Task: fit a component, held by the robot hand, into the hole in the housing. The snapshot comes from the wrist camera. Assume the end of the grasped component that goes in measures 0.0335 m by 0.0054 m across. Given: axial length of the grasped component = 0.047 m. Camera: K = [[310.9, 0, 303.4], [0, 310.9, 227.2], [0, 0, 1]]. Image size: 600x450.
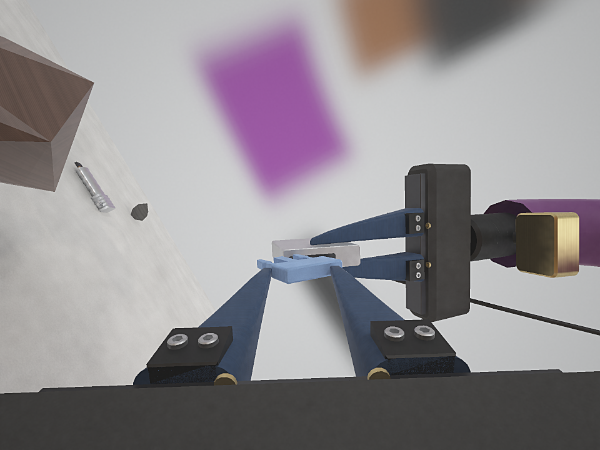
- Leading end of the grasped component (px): (277, 260)
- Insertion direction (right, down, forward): [-0.23, -0.07, 0.97]
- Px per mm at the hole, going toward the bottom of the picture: 1.4
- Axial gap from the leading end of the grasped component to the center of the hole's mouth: 8.0 mm
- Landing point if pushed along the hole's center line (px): (276, 258)
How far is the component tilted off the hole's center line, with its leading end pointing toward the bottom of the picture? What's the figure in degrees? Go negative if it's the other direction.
+1.5
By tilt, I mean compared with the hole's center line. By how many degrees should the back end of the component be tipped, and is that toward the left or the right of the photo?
18.1°, toward the left.
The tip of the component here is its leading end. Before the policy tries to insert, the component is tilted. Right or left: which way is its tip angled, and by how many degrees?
Left, 18.1 degrees
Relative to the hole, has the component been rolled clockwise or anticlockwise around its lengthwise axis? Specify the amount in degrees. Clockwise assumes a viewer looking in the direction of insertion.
0.7° anticlockwise
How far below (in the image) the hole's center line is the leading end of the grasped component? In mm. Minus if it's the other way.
-1.4
